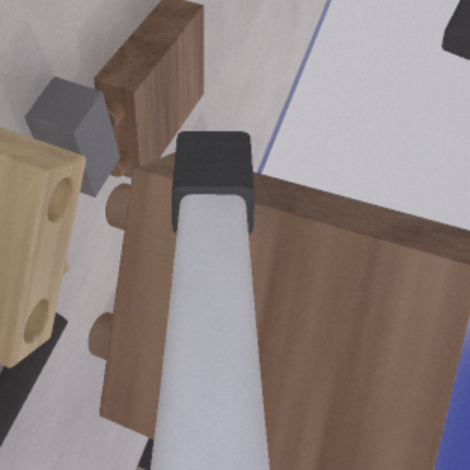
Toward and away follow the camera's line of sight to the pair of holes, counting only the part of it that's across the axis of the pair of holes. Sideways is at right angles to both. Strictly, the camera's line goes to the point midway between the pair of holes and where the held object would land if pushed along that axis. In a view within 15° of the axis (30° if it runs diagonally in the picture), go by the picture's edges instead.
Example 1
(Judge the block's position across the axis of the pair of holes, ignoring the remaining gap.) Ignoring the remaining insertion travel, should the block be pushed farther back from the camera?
Yes.
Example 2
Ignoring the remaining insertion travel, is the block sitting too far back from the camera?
No.
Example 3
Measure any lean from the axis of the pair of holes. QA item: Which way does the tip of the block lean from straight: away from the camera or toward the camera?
The tip leans 5° away from the camera.
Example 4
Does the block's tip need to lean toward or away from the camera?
It needs to lean toward the camera.
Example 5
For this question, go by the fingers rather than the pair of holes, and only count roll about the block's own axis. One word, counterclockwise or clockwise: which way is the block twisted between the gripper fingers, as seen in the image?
clockwise
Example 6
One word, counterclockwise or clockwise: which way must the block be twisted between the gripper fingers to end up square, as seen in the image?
counterclockwise
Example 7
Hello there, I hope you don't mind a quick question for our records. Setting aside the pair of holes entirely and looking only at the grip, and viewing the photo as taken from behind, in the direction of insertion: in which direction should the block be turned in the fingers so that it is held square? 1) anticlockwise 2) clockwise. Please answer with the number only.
1
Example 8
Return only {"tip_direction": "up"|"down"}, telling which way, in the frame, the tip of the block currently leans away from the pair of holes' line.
{"tip_direction": "down"}
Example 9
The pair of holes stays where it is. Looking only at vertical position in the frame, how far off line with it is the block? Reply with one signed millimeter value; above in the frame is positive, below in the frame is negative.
+2.6 mm
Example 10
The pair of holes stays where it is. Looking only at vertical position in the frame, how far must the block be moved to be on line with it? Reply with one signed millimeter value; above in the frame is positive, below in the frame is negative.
-2.6 mm
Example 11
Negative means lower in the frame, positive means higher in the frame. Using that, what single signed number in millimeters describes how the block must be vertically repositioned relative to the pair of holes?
-2.6 mm
